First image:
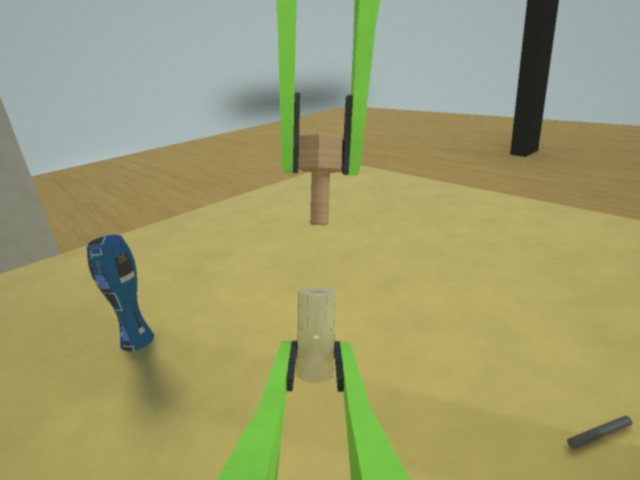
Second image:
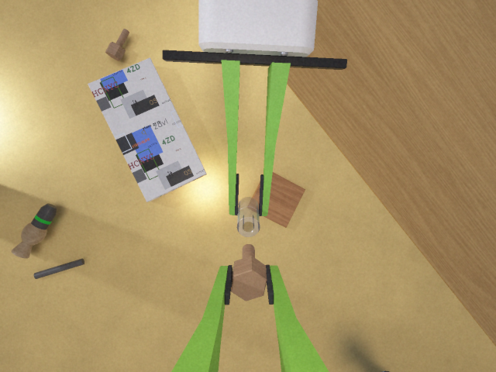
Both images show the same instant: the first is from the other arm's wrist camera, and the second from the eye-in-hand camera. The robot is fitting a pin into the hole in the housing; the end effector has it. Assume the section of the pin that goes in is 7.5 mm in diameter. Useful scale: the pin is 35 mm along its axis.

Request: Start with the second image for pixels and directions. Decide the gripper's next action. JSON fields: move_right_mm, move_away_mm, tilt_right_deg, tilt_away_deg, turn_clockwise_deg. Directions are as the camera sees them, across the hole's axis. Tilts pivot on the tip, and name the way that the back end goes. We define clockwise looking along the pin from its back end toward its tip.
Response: {"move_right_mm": 0.1, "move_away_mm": 0.0, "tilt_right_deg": 0, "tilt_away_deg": 0, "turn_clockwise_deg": 0}
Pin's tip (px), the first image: (319, 224)
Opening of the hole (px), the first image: (317, 291)
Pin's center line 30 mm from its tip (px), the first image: (321, 150)
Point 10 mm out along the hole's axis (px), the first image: (317, 266)
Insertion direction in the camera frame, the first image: [-0.03, 1.00, 0.07]
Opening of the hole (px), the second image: (248, 227)
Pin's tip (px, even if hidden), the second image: (248, 248)
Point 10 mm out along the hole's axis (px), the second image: (248, 234)
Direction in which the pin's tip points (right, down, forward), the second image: [0.00, -0.36, 0.93]
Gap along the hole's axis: 27 mm
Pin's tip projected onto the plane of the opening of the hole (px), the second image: (248, 227)
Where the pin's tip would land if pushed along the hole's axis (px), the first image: (317, 291)
